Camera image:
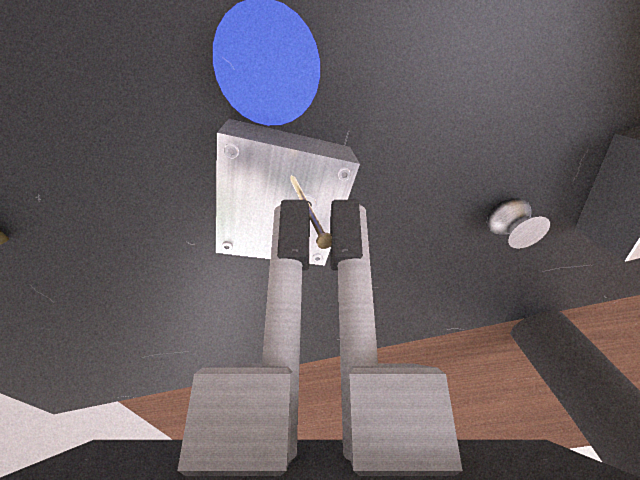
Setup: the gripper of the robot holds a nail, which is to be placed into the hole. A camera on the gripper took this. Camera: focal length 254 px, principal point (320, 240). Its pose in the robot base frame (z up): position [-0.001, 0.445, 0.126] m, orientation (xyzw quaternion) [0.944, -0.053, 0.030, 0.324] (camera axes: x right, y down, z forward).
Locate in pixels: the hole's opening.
(306, 205)
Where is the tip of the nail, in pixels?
(291, 175)
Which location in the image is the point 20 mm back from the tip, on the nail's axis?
(303, 200)
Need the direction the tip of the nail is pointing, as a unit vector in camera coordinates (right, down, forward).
[-0.29, -0.58, 0.76]
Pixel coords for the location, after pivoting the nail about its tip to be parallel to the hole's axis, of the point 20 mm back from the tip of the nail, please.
(291, 201)
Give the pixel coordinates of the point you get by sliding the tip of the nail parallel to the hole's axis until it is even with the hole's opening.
(291, 167)
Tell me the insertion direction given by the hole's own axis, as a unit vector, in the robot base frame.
[0.00, 0.00, -1.00]
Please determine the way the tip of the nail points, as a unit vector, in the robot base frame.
[-0.20, 0.01, -0.98]
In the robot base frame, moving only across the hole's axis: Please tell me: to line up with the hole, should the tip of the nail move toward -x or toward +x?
+x
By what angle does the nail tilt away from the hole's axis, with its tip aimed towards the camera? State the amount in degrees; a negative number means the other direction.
-1
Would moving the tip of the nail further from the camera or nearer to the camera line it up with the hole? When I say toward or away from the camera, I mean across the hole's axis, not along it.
Further
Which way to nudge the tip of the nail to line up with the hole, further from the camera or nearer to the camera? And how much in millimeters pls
18.2 mm further
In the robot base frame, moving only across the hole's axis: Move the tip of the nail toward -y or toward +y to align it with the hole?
-y
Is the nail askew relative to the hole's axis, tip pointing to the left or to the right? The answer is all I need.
Left
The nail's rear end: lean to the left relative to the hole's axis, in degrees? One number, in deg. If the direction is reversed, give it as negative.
-11
